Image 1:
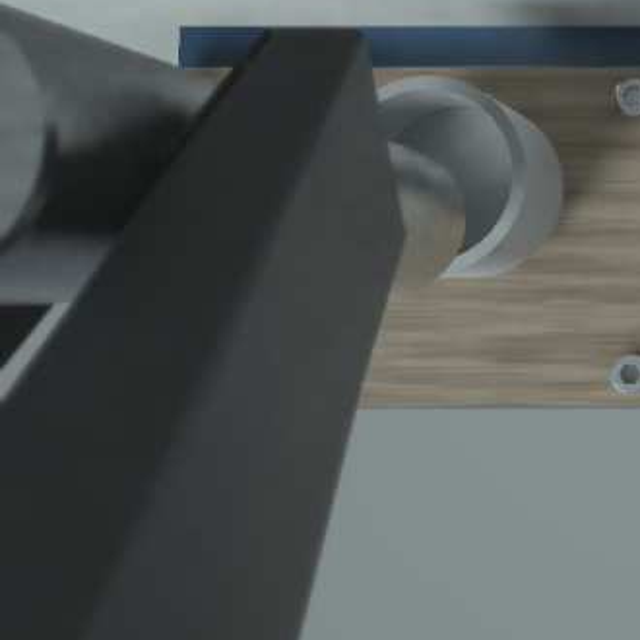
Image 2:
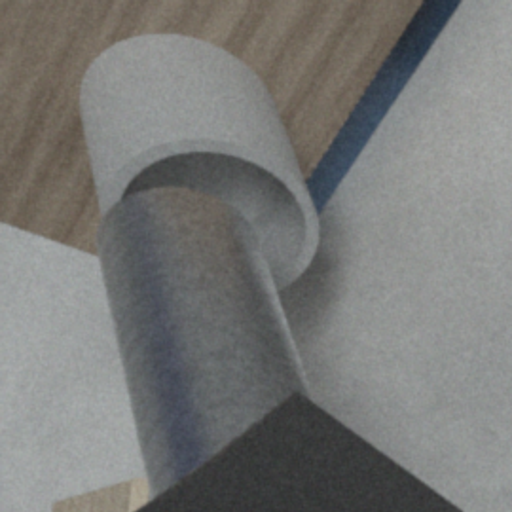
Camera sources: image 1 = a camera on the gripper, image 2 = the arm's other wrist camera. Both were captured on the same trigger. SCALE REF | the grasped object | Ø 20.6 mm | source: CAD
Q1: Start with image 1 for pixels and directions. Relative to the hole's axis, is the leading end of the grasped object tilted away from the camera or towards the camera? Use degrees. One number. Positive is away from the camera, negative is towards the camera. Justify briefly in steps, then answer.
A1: If it were straight, the grasped object would be seen about 18° from end-on
It's seen about 19° from end-on
Its tail end leans 19 - 18 = 1° away from the camera, so its leading end points towards the camera
=> -1
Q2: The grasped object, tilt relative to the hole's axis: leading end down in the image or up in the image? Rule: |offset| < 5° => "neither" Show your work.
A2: Leading end at x=391, y=221
50 mm back along its center line: x=216, y=193
If it were straight, that would be at x=221, y=196
The difference has a component of 2.6 px up in the image
At about 10.4 px/mm, that's 2.6 / 10.4 = 0.2 mm
Its tail end leans asin(0.2 / 50) = 0° that way
=> neither
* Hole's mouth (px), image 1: x=425, y=175
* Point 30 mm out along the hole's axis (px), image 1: x=352, y=154
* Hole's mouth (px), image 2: x=217, y=227
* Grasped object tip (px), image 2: x=182, y=250
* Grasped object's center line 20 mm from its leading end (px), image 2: x=207, y=342
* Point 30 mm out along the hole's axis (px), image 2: x=254, y=355
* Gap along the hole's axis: 11.8 mm
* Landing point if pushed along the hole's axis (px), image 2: x=169, y=201
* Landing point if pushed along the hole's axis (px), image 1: x=417, y=225
